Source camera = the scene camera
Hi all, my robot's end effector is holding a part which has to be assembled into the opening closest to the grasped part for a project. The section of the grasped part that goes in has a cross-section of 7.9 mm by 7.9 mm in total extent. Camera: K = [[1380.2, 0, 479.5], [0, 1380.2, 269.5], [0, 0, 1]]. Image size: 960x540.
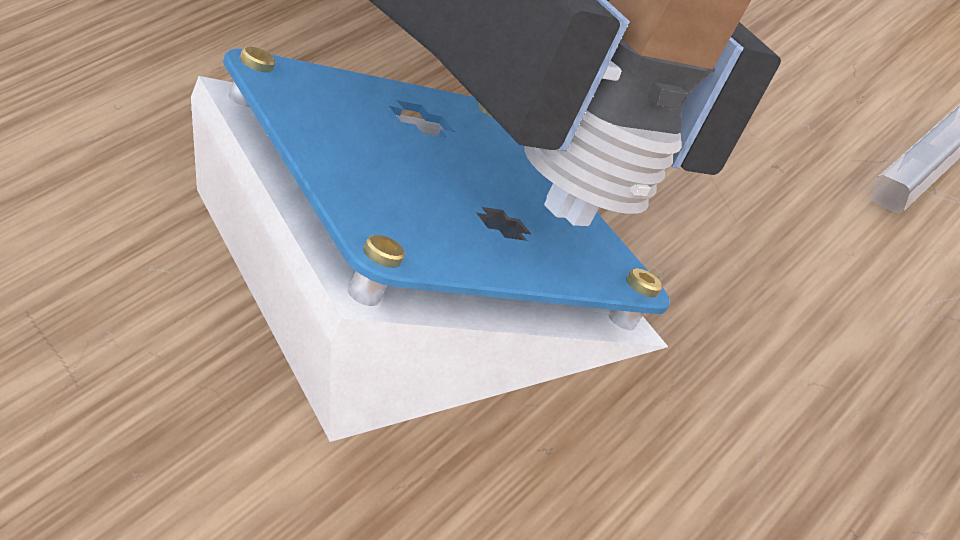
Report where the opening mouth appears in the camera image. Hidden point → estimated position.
[503, 223]

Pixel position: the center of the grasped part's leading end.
[566, 212]

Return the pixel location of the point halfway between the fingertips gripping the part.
[653, 99]

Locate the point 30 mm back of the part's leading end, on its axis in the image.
[654, 49]

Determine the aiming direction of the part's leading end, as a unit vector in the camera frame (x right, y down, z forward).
[-0.41, 0.81, 0.42]

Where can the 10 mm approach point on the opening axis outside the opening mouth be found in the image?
[530, 172]

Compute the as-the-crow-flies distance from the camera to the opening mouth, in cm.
22.5 cm

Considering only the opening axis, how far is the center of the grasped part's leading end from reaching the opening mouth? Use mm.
6.9 mm

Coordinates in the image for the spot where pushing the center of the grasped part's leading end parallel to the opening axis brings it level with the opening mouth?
[548, 247]

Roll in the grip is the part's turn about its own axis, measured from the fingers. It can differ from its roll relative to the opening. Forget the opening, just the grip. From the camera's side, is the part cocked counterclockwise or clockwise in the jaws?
counterclockwise

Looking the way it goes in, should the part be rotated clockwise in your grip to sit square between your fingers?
Yes

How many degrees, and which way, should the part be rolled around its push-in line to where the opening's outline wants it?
8° clockwise.

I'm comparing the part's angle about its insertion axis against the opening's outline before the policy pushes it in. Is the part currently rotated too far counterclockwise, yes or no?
Yes.

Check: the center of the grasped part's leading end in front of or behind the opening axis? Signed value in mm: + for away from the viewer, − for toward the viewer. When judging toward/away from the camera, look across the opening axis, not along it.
-0.1

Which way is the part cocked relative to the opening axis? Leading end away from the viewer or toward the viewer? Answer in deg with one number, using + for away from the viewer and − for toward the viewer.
0
